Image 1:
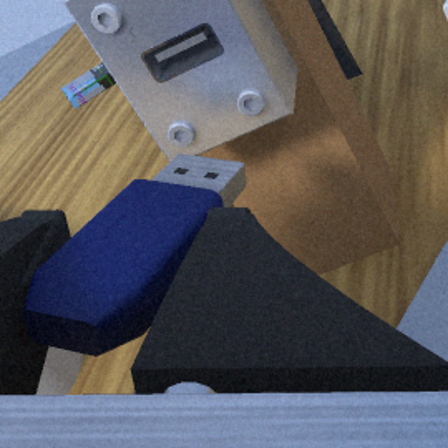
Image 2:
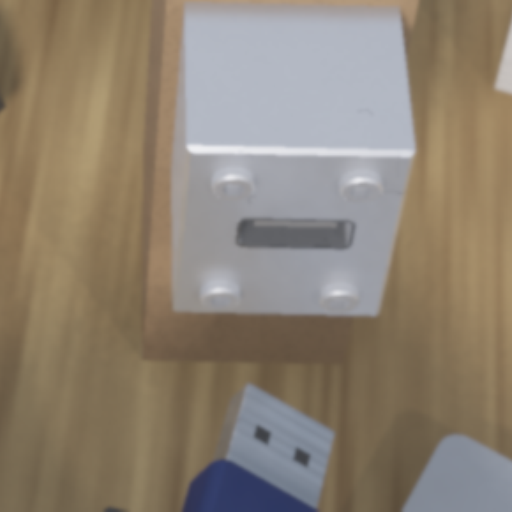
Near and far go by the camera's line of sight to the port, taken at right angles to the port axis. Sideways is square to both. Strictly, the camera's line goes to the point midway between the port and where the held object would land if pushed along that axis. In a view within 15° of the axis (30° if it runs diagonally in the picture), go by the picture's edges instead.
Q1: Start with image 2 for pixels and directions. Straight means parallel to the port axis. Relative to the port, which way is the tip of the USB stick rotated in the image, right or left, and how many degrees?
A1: Right, 14 degrees
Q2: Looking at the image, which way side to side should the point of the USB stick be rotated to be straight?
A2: Left
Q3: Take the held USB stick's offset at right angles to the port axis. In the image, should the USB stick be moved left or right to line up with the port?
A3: Right
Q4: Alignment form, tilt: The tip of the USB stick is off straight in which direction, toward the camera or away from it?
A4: The tip is off straight by 10° away from the camera.
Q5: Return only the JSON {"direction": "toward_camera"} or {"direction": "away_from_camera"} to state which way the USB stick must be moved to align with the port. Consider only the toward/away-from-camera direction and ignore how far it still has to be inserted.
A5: {"direction": "toward_camera"}
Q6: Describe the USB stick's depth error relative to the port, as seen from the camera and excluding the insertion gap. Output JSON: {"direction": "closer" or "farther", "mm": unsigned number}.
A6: {"direction": "farther", "mm": 15.2}
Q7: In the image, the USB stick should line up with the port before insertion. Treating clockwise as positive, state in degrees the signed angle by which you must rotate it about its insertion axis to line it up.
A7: -25°
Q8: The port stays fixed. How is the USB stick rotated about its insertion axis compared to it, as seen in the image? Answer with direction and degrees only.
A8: clockwise 25 degrees
